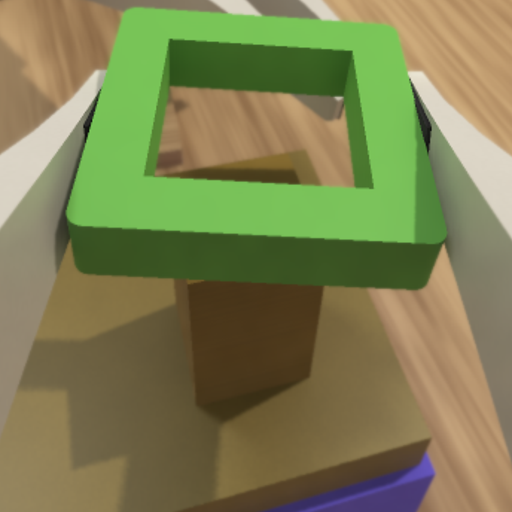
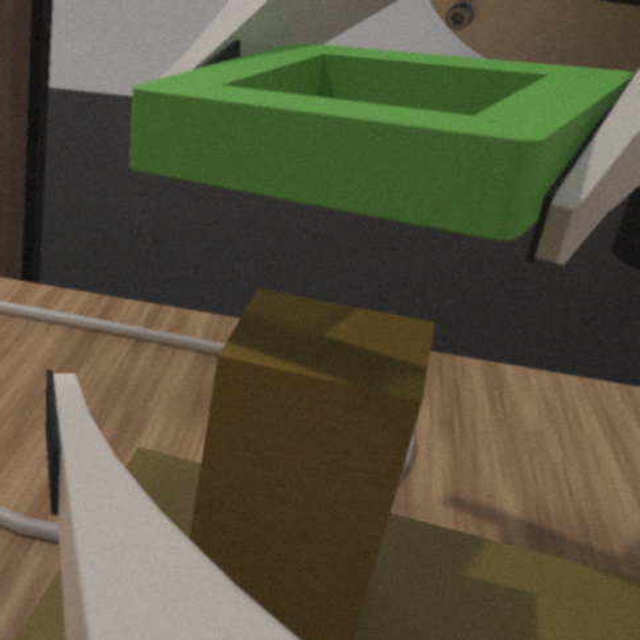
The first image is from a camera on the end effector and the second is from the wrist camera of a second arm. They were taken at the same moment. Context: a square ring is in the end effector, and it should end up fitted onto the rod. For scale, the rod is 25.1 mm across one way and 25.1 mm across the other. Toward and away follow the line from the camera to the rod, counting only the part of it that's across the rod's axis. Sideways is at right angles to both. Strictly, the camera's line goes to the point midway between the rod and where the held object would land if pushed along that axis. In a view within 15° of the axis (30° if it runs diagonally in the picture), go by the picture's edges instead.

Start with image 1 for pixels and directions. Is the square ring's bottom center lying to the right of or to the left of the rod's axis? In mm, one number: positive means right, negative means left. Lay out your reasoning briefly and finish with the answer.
Bottom at (255, 154), rod at (242, 212)
Gap along the axis ≈ 22.7 mm
Pushed straight on, it lands at (252, 243)
Its miss has a component of 11.2 px right
Scale that way ≈ 5.54 px/mm
Offset = 11.2 / 5.54 = 2.0 mm
Final answer: 2.0
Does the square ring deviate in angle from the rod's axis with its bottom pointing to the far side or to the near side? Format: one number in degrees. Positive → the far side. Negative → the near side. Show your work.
If it were straight, the square ring would be seen about 43° from end-on
It's seen about 44° from end-on
Its top leans 44 - 43 = 1° to the far side, so its bottom points to the near side
Final answer: -1
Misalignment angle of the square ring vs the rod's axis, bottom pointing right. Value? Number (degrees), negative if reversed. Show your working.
Bottom at (255, 154)
10 mm back along its center line: (260, 106)
If it were straight, that would be at (257, 106)
The difference has a component of 3.1 px right
At about 6.85 px/mm, that's 3.1 / 6.85 = 0.5 mm
Its top leans asin(0.5 / 10) = 3° that way, so its bottom points left
Final answer: -3
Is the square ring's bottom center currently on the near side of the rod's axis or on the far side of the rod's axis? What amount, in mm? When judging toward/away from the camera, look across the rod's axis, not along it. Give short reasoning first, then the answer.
Image 1: bottom at (255, 154), rod at (242, 212)
Image 2: bottom at (372, 160), rod at (331, 338)
Let g be the gap along the axis, d the offset away from image 1's camera, and s the offset to the right in image 1
s ≈ 2.0 mm
In image 1 it looks 8.9 mm out along the axis: 0.63 g + 0.78 d - 0.01 s = 8.9
In image 2 it looks 23.6 mm out along the axis: 0.91 g - 0.39 d + 0.13 s = 23.6
Solving: g = 22.7 mm, d = -6.9 mm
Final answer: near side, 6.9 mm
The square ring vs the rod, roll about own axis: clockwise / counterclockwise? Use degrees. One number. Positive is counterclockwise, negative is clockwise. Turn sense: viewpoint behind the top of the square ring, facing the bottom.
-16
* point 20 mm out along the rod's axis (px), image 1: (243, 135)
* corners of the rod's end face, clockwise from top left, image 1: (163, 174), (287, 152), (329, 253), (187, 284)
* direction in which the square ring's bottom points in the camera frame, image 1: [-0.08, 0.77, 0.64]
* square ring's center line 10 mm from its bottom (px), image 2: (386, 80)
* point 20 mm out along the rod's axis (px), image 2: (362, 195)
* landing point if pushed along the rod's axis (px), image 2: (337, 318)
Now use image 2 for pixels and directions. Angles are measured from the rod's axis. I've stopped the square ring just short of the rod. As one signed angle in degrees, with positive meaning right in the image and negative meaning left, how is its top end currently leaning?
-3°
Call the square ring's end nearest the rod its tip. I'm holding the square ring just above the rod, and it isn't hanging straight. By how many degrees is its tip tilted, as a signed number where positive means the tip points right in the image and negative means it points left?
3°
